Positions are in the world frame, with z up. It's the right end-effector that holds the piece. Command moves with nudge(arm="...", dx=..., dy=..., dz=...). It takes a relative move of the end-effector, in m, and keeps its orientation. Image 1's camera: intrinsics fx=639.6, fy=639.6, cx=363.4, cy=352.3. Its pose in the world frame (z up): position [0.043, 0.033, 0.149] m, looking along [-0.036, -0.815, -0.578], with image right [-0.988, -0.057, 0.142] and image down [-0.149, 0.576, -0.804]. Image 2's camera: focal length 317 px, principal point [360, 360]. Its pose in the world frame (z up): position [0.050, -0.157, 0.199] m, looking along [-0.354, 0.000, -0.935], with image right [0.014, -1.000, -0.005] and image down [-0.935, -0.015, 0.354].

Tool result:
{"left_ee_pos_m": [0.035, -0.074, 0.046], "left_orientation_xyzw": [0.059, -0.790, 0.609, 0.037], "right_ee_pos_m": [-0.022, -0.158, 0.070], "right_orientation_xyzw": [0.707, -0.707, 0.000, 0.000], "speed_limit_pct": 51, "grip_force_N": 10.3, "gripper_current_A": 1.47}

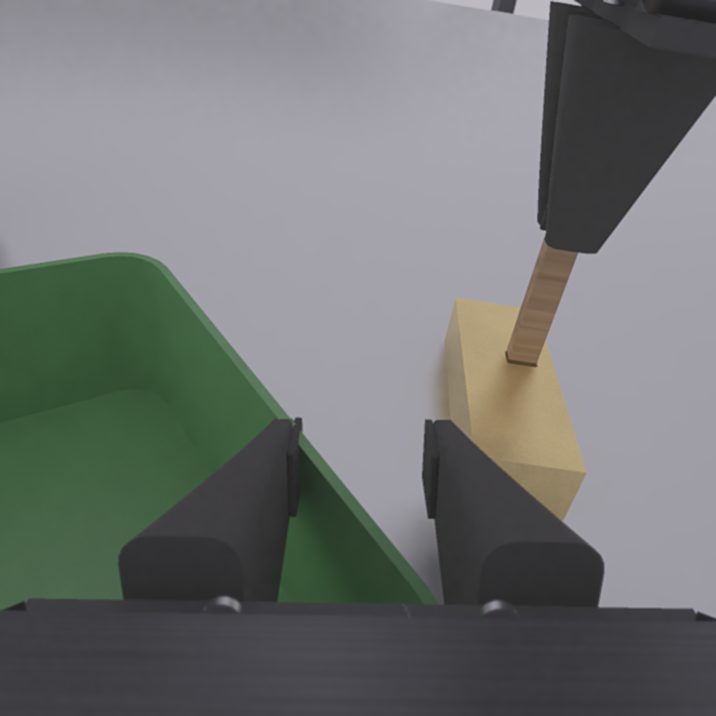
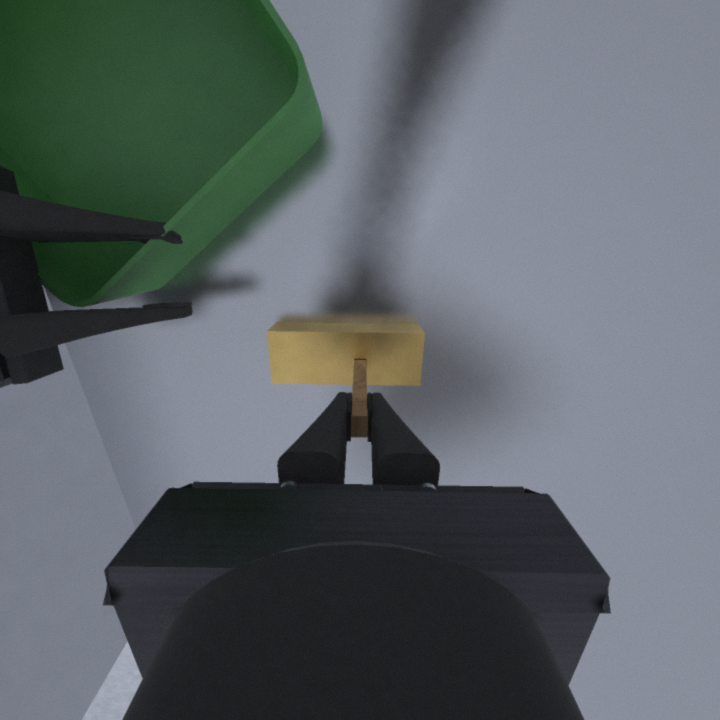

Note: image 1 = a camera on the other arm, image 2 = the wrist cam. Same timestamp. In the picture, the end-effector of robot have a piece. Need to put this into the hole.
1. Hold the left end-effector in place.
nudge(arm="left", dx=0.000, dy=0.000, dz=0.000)
